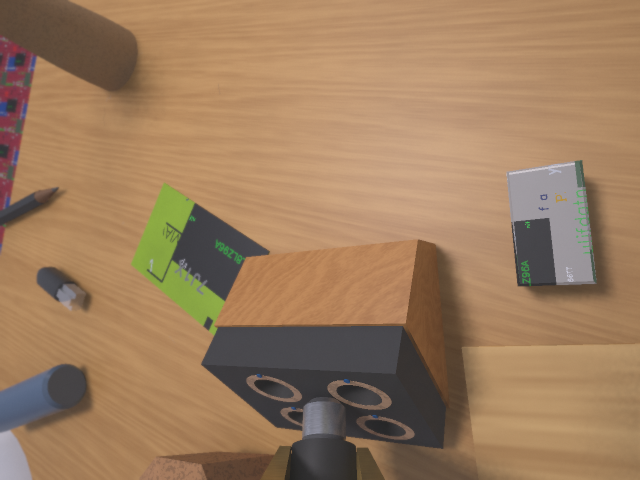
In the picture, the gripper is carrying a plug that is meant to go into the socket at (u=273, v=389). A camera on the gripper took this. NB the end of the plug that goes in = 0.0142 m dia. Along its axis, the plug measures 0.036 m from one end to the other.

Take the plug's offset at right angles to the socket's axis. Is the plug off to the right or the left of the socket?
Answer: It's off to the right.
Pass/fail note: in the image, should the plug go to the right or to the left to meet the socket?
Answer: To the left
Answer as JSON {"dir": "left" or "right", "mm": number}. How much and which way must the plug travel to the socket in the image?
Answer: {"dir": "left", "mm": 18.1}
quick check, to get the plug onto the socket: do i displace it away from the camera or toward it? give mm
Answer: away from the camera, 6.6 mm
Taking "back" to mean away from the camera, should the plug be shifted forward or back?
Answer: back
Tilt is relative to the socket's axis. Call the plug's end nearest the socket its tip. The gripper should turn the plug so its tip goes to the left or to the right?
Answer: So the tip goes to the right.
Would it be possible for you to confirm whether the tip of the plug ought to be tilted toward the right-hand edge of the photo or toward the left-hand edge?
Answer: It ought to be tilted toward the right-hand edge.
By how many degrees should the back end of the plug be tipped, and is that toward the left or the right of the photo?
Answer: 13°, toward the left.
